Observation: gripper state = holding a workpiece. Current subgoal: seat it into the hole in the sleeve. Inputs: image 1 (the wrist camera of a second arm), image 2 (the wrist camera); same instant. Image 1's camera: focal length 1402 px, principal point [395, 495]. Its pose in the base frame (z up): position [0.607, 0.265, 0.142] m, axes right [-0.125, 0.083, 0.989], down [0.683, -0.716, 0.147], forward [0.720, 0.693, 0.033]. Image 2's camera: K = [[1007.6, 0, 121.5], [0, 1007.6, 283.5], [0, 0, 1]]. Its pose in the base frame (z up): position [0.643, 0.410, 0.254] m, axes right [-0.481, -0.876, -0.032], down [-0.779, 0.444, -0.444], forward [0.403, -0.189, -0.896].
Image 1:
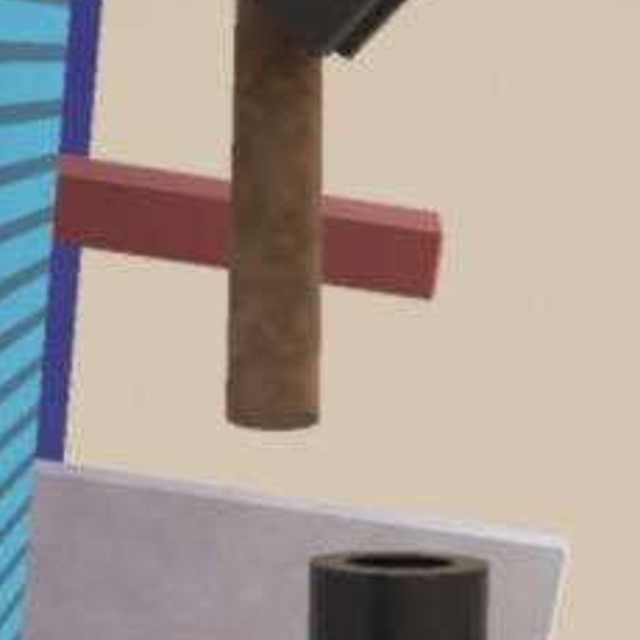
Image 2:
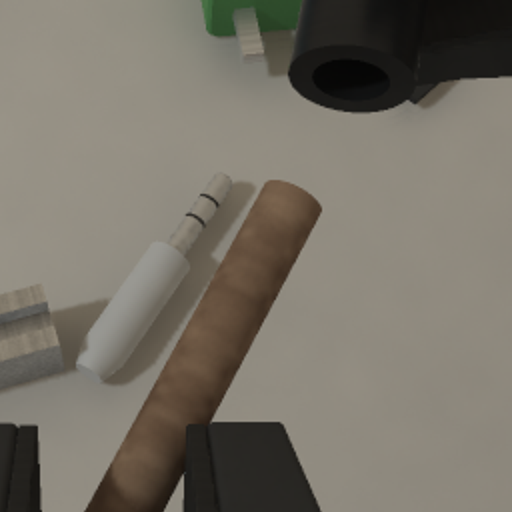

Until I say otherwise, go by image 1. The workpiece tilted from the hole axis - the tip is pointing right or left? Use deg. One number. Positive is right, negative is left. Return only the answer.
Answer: 1
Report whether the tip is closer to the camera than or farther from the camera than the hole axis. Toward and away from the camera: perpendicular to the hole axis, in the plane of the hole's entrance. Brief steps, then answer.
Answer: Image 1: tip at [272, 419], hole at [399, 561]
Image 2: tip at [292, 198], hole at [350, 80]
Let g be the gap along the axis, d the offset away from image 1's camera, and s the offset to the right in image 1
s ≈ -11.7 mm
In image 1 it looks 12.8 mm out along the axis: 0.99 g + 0.13 d + 0.01 s = 12.8
In image 2 it looks -5.1 mm across the axis (right is positive): -1.0 d + 0.05 s = -5.1
Solving: g = 12.5 mm, d = 4.5 mm
Final answer: farther
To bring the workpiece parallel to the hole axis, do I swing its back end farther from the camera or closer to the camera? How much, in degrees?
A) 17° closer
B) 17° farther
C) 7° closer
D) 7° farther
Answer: A
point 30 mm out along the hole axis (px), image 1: [406, 222]
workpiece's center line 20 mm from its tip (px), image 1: [276, 215]
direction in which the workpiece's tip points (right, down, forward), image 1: [0.00, 0.98, -0.21]
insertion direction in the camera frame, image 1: [-0.02, 1.00, 0.08]
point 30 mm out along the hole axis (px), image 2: [314, 296]
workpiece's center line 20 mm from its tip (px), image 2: [225, 322]
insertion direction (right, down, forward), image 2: [0.21, -0.93, 0.31]
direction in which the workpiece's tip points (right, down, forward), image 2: [0.48, -0.84, 0.24]
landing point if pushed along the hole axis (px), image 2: [307, 119]
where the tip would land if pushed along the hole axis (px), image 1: [271, 553]
